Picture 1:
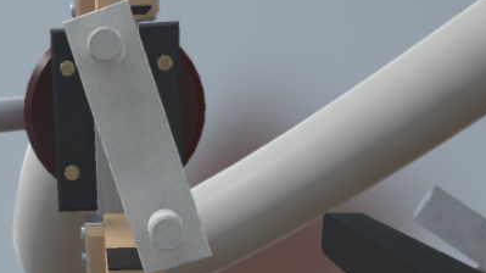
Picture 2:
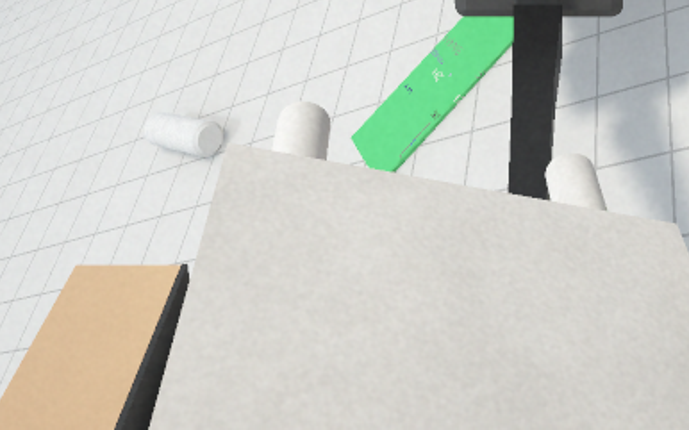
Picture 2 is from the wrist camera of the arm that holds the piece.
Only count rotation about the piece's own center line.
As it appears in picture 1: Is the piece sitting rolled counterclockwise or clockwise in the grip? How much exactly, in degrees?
15.9° counterclockwise
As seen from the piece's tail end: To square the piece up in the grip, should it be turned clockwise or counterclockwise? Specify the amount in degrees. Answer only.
15.9° counterclockwise
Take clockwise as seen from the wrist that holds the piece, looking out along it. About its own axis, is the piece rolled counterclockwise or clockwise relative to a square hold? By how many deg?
15.9° clockwise
